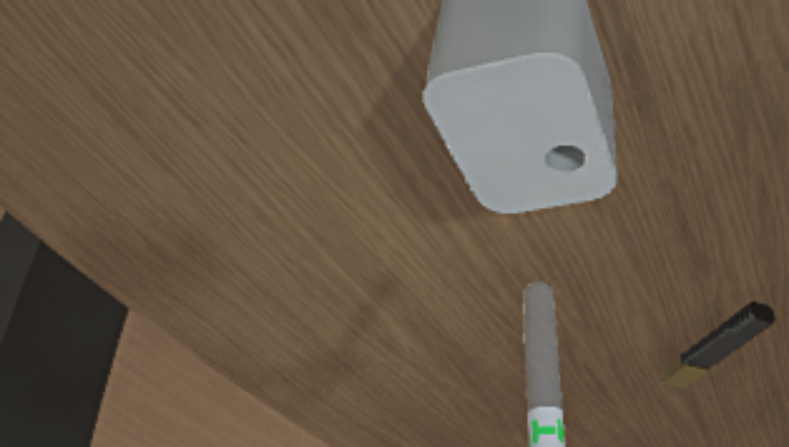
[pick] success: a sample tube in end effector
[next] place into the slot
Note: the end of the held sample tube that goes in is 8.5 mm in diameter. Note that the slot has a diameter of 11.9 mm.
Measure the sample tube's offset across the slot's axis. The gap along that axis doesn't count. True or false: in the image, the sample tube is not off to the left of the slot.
False

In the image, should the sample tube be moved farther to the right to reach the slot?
Yes

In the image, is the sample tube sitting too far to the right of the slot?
No

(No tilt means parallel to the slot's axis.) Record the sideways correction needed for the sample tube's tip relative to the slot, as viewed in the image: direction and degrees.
Right, 3.7°

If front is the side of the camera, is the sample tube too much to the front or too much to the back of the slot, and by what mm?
Too much to the back, 5.8 mm.

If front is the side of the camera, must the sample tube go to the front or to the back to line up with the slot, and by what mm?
To the front, 5.8 mm.
